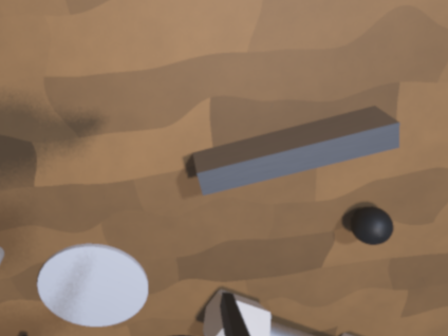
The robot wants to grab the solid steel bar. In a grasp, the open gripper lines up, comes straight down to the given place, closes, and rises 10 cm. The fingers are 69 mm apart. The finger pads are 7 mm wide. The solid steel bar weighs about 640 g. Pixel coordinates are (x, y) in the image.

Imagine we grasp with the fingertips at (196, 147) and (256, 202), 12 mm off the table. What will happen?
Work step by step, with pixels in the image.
Way in: clear.
The fingers overlap it by 20 mm from their tips.
Width at the pads: 24 mm
Once gripped, the pads press on it about 20° from head-on.
Weight: about 640 g
Center of mass: (289, 150), 53 mm horizontally from the middle of where it's gripped
That's more twist than the pads can resist.
Answer: It swings in the fingers, since they grip too far from its center of mass.
